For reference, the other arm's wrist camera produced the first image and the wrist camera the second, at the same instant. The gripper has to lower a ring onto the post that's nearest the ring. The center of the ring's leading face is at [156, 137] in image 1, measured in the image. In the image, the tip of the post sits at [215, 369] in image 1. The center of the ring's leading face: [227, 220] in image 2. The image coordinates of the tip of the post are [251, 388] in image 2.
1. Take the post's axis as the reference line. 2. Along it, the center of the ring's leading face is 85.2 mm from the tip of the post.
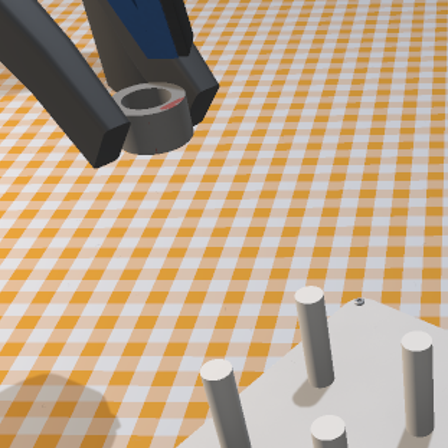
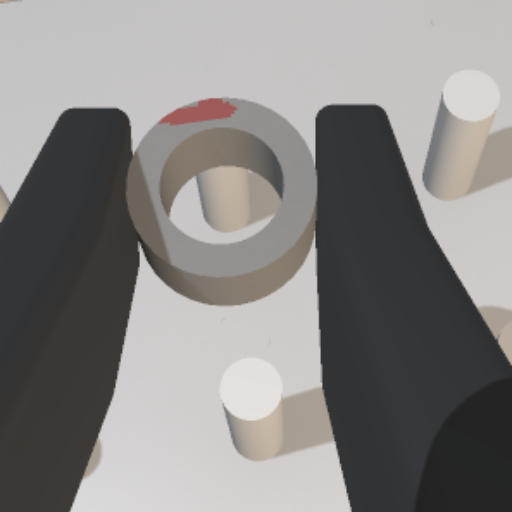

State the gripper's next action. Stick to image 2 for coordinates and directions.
Move the ring 0.001 m down in the image. Then guide it straight on.
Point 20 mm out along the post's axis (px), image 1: [204, 323]
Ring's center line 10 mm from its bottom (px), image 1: [147, 102]
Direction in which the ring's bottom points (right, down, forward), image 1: [0.04, 0.75, 0.66]
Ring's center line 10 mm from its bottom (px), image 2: [222, 188]
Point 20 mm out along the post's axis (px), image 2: [247, 361]
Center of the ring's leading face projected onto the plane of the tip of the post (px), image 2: [251, 384]
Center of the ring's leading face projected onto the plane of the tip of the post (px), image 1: [217, 370]
